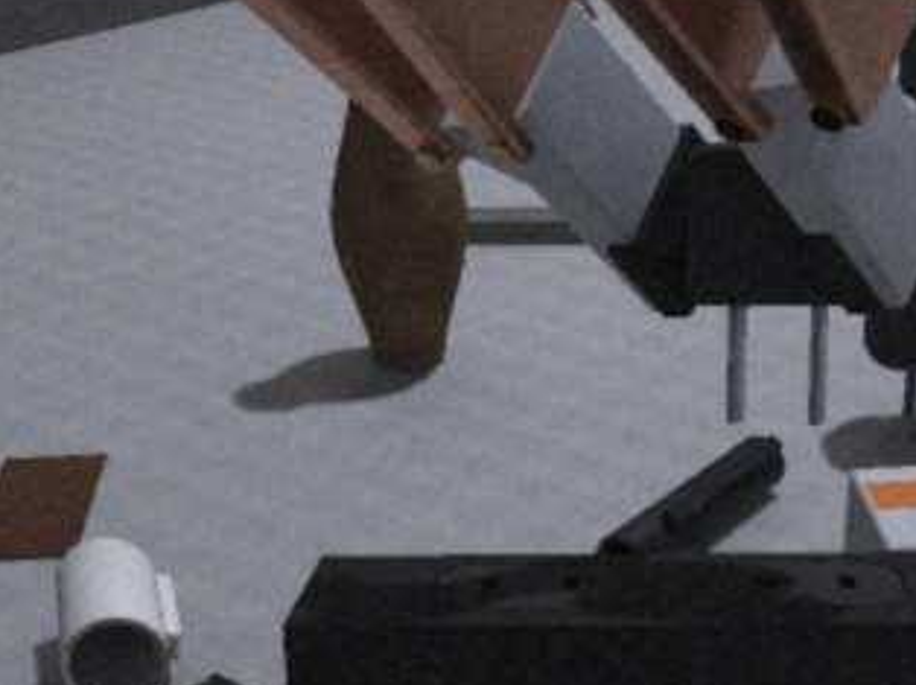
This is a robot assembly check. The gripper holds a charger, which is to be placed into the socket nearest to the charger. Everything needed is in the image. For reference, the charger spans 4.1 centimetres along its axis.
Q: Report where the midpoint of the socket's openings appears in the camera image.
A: (807, 582)

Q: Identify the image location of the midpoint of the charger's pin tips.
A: (775, 424)

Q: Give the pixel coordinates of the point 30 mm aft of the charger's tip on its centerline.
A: (780, 221)

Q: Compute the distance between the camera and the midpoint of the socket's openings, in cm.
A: 28.9 cm

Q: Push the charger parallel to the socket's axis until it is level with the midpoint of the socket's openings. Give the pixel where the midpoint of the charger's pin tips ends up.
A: (770, 576)

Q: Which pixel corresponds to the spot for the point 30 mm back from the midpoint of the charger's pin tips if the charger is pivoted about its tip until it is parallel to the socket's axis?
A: (781, 222)

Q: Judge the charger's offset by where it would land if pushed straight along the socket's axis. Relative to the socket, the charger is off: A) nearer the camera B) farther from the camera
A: B

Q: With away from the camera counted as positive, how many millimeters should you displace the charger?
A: -3.1 mm

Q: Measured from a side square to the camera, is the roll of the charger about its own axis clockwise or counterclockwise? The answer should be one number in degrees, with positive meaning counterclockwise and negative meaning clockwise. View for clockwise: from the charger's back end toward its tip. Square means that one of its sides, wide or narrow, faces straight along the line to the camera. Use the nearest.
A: -11.3

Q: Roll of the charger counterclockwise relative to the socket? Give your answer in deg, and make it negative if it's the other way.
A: -16.2

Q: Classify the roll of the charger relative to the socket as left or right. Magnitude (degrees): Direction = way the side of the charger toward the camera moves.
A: Left, 16.2°

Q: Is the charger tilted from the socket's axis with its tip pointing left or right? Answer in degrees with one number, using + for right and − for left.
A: 0.5

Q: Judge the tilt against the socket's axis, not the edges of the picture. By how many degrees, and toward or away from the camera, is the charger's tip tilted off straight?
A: 8.9 degrees, toward the camera.

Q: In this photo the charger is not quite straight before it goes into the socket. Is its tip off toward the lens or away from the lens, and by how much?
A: Toward the lens, 8.9°

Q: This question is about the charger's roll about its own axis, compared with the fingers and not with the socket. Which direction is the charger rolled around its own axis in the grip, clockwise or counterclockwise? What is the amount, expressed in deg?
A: Counterclockwise, 25.9°

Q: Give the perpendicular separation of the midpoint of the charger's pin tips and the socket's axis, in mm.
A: 6.5 mm
